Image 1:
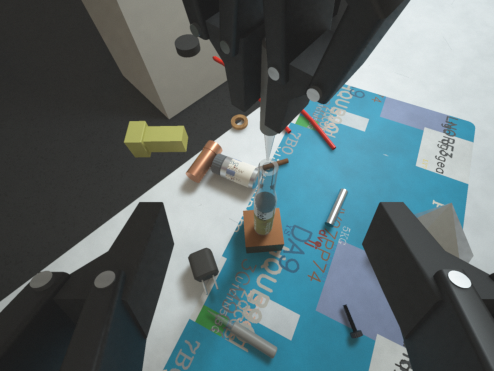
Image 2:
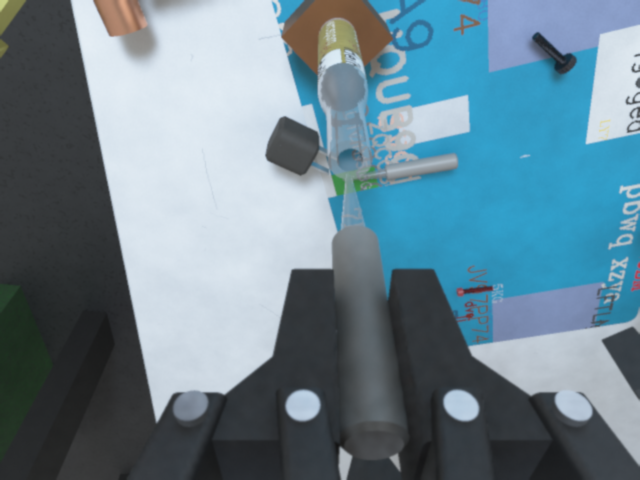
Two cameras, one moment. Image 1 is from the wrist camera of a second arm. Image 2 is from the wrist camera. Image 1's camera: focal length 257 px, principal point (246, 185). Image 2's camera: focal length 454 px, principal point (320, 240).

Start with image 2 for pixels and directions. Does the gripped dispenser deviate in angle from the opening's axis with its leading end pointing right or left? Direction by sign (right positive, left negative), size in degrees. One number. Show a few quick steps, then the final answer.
Leading end at (348, 174)
50 mm back along its center line: (360, 300)
If it were straight, that would be at (360, 300)
The difference has a component of 0.0 px right
At about 4.86 px/mm, that's 0.0 / 4.86 = 0.0 mm
Its rear end leans asin(0.0 / 50) = 0° that way
=> 0
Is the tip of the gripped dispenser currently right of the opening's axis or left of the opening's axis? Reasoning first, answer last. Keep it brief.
Leading end at (348, 174), opening at (350, 160)
Gap along the axis ≈ 8.1 mm
Pushed straight in, it lands at (347, 161)
Its miss has a component of 3.1 px left
Scale that way ≈ 3.28 px/mm
Offset = 3.1 / 3.28 = 0.9 mm
=> Left
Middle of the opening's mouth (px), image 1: (268, 166)
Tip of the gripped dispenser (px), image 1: (267, 159)
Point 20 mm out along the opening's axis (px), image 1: (269, 149)
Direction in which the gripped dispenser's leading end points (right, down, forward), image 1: [0.03, 0.45, 0.89]
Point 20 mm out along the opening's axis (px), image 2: (353, 196)
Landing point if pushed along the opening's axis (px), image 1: (267, 166)
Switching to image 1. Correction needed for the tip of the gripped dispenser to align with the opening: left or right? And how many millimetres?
0.9 mm right
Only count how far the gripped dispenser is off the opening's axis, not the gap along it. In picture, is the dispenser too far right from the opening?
No
